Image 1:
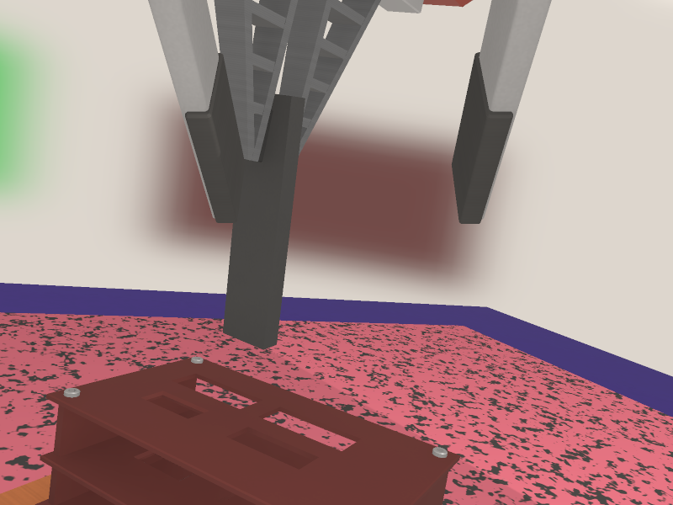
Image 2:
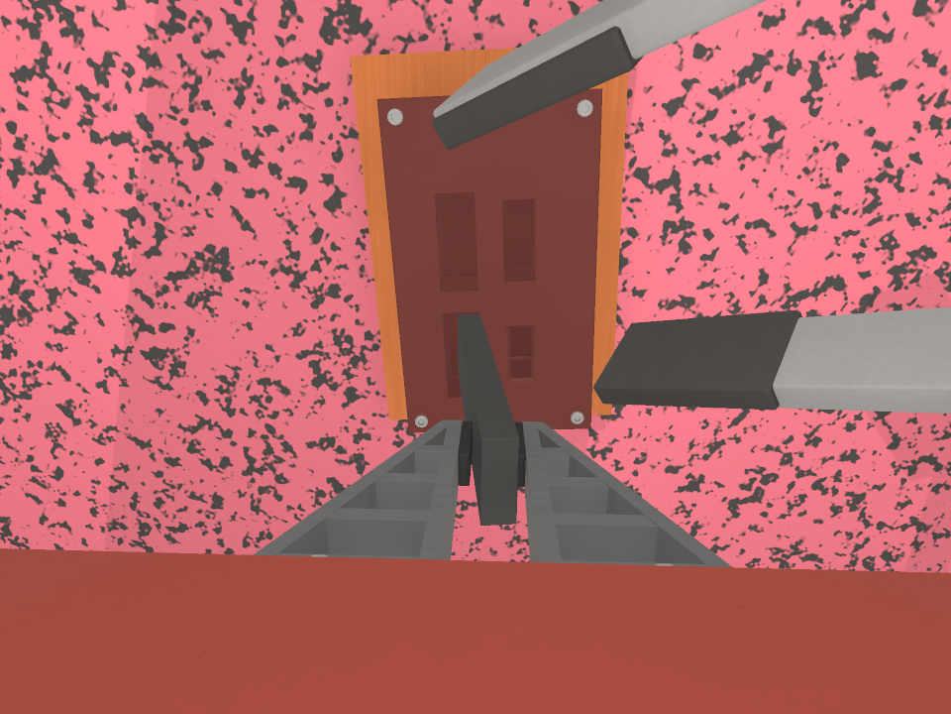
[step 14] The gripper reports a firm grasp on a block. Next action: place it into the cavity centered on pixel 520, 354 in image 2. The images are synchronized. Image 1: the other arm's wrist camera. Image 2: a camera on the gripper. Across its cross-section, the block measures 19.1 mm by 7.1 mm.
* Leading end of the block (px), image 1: (249, 338)
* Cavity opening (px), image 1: (174, 404)
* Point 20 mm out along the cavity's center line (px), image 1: (182, 348)
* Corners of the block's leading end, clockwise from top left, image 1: (222, 333), (236, 328), (276, 344), (263, 350)
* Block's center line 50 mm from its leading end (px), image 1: (263, 199)
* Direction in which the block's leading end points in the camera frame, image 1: [-0.13, 0.96, 0.23]
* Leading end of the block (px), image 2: (468, 343)
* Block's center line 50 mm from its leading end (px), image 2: (483, 408)
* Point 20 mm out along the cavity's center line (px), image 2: (523, 376)
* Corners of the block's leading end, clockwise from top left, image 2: (457, 314), (479, 314), (479, 370), (458, 370)
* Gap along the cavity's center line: 24.5 mm
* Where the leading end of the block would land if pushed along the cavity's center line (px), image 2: (471, 318)
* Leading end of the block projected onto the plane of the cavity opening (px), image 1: (239, 404)
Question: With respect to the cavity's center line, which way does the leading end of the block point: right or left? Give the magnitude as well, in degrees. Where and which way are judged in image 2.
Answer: Left, 6.4°
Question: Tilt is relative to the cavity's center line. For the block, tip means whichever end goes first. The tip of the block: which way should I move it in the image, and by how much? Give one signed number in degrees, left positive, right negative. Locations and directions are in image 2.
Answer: -6.4°
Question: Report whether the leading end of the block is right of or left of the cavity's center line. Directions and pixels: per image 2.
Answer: Left
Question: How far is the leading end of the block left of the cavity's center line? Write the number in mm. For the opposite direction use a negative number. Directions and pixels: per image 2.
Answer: 17.9
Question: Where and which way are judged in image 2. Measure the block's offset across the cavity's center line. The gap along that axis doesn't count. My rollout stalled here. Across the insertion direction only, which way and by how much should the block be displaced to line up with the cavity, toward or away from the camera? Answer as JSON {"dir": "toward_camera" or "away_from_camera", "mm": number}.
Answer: {"dir": "away_from_camera", "mm": 14.0}
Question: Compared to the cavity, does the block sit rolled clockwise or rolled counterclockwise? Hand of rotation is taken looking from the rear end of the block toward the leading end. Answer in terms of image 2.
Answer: Clockwise
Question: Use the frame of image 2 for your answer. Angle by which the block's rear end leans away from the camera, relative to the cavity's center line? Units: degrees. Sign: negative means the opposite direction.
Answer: -2.3
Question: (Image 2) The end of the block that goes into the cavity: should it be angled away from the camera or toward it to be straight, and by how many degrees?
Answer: Toward the camera, 2.3°
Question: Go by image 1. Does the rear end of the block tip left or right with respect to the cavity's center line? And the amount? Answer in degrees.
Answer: Left, 2.4°
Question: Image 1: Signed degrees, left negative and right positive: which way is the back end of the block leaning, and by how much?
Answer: -2.4°
